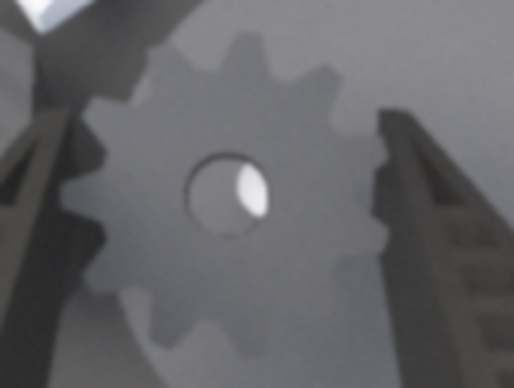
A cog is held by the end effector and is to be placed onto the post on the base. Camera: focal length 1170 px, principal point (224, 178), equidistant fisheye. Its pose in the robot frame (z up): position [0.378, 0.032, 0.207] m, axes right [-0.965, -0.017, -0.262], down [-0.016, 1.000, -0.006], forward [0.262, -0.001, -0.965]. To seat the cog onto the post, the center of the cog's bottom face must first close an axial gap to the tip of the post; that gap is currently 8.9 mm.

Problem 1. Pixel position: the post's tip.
(268, 185)

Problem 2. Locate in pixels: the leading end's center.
(227, 197)

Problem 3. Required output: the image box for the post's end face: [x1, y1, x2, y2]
[239, 155, 297, 215]

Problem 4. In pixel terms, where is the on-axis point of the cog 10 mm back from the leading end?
(227, 195)

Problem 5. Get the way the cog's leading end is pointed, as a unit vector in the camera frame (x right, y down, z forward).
[0.00, 0.04, 1.00]

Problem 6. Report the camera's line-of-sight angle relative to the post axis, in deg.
13

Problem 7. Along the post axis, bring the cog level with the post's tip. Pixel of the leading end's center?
(244, 196)

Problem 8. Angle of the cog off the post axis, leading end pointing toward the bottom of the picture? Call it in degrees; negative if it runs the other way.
+2

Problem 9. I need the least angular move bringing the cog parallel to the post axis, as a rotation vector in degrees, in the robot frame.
[-2, 15, 0]

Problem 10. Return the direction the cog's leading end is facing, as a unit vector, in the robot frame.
[0.26, 0.04, -0.96]

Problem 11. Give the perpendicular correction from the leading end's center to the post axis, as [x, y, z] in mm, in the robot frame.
[-3.3, -1.5, 0.0]

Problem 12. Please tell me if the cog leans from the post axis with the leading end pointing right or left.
left

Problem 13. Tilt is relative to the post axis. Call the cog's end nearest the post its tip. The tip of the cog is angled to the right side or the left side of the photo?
It is angled to the left side.

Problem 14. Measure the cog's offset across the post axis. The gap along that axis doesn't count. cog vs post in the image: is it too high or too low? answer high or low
low

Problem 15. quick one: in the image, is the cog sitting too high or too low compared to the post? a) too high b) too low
b

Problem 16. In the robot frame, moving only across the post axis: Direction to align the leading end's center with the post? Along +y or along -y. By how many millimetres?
1.5 mm -y

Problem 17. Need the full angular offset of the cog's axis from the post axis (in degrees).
15
